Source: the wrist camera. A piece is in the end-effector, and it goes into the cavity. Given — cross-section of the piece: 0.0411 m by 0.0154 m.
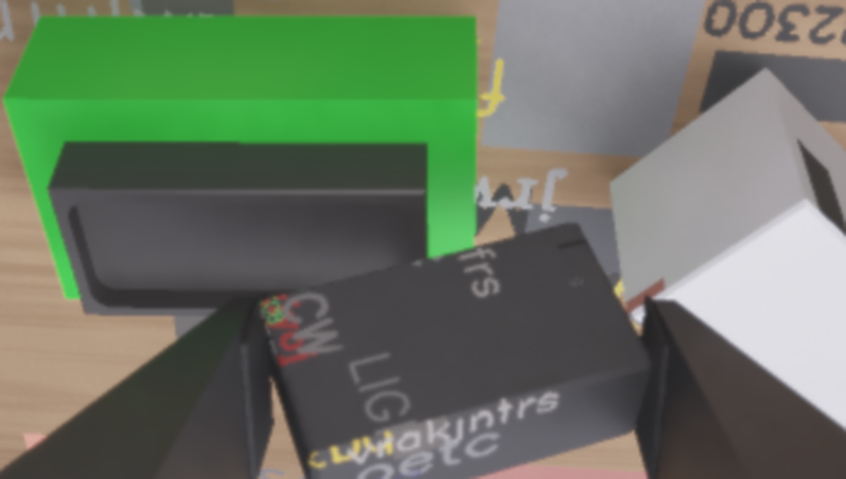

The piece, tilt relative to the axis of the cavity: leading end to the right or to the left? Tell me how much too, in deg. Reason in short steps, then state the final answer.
Leading end at (420, 295)
20 mm back along its center line: (475, 421)
If it were straight, that would be at (416, 414)
The difference has a component of 61.3 px to the right
At about 8.56 px/mm, that's 61.3 / 8.56 = 7.2 mm
Its back end leans asin(7.2 / 20) = 21° that way, so its leading end points to the left
Final answer: 21° left

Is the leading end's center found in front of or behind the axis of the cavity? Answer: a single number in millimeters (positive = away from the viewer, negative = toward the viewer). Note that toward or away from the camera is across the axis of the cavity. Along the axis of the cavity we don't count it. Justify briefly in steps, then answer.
Leading end at (420, 295), cavity at (245, 258)
Gap along the axis ≈ 7.8 mm
Pushed straight in, it lands at (422, 254)
Its miss has a component of 24.6 px toward the viewer
Scale that way ≈ 5.77 px/mm
Offset = 24.6 / 5.77 = 4.3 mm
Final answer: -4.3

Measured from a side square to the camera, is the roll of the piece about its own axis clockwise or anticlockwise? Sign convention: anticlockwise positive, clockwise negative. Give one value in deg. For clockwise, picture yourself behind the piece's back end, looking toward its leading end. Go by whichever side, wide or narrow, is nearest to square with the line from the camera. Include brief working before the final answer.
Across its leading end, its midline runs from (268, 334) to (565, 257)
Square to the camera, that would run from (277, 357) to (565, 232)
So it's rolled about 15° clockwise
Final answer: -15

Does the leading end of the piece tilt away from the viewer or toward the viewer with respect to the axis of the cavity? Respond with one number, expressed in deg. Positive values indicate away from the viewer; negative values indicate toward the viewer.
-5

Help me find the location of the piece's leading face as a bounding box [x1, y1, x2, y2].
[263, 221, 571, 367]

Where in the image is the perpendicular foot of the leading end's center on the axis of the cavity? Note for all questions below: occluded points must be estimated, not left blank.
(238, 298)
